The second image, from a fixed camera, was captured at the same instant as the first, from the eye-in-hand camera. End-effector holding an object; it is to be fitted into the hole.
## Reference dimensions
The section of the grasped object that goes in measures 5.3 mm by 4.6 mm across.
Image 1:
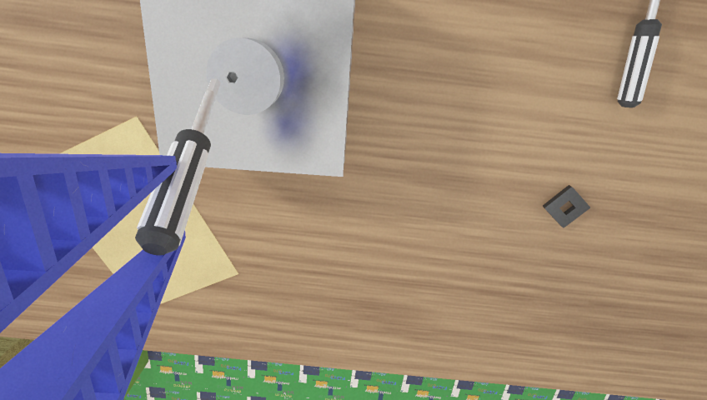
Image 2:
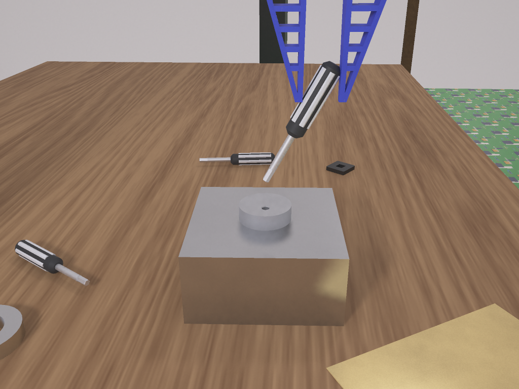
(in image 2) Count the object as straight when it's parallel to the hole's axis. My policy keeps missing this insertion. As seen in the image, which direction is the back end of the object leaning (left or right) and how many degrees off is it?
Right, 28.8 degrees

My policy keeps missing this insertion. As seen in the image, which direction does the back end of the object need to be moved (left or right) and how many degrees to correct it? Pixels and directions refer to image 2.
Left, 28.8 degrees

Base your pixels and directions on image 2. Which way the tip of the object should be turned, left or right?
It should be turned to the right.

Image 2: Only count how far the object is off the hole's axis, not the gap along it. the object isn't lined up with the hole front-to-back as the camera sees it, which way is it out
forward, toward the camera

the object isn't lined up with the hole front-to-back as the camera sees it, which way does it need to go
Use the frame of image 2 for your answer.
back, away from the camera

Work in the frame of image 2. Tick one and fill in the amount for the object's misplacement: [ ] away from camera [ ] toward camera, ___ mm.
Toward camera, 1 mm

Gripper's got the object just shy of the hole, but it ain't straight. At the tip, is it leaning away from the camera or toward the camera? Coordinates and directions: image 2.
Toward

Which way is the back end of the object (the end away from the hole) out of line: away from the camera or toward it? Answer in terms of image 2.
Away from the camera
